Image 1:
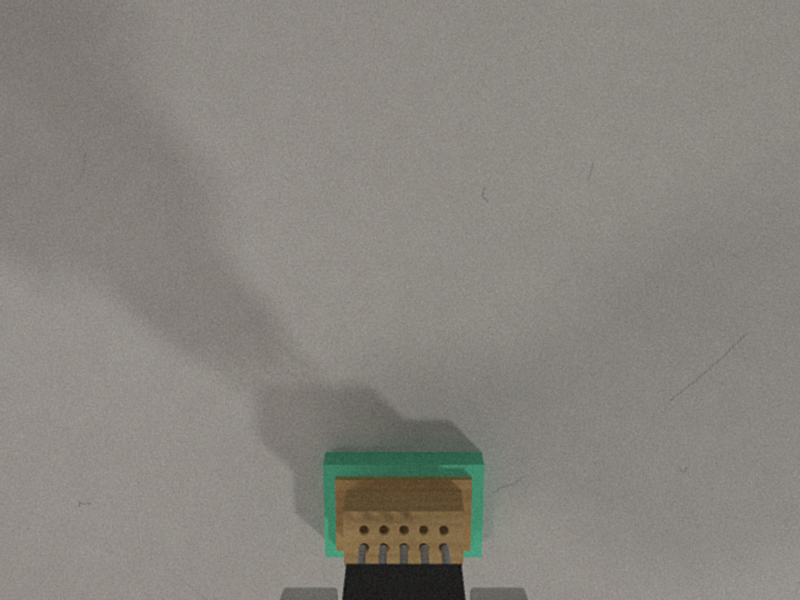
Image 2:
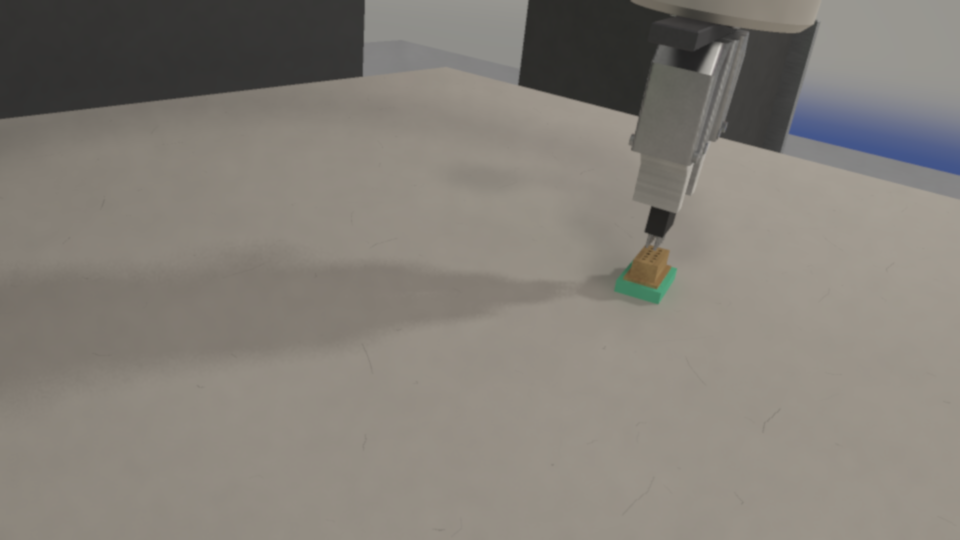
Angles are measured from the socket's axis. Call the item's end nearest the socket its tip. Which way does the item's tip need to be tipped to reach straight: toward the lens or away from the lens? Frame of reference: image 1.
Away from the lens, by 3°.

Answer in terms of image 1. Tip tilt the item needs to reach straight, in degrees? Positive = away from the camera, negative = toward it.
+3°
